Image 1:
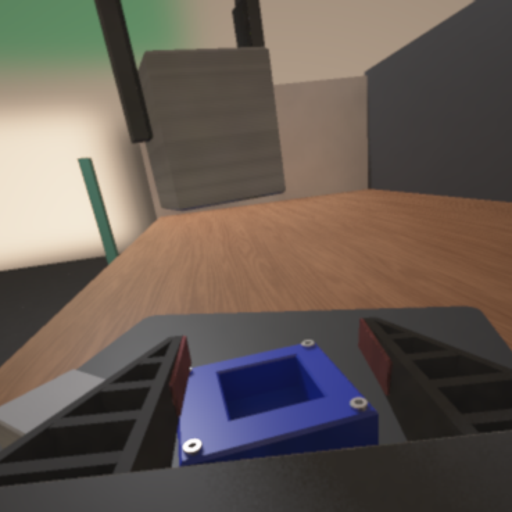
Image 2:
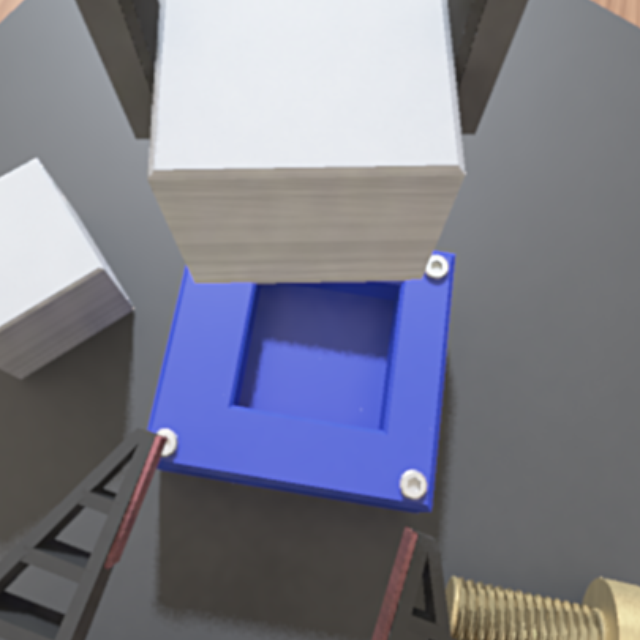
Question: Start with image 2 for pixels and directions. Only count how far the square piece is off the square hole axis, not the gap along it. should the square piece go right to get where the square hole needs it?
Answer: yes

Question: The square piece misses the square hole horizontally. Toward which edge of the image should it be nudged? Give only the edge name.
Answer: right

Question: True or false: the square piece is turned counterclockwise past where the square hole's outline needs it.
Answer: True

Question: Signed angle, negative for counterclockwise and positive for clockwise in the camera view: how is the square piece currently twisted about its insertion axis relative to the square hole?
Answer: -10°

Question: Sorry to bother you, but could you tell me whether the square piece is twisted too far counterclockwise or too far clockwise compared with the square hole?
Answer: Counterclockwise

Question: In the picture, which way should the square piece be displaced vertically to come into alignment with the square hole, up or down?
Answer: Down

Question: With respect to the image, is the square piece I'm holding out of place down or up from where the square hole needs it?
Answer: up
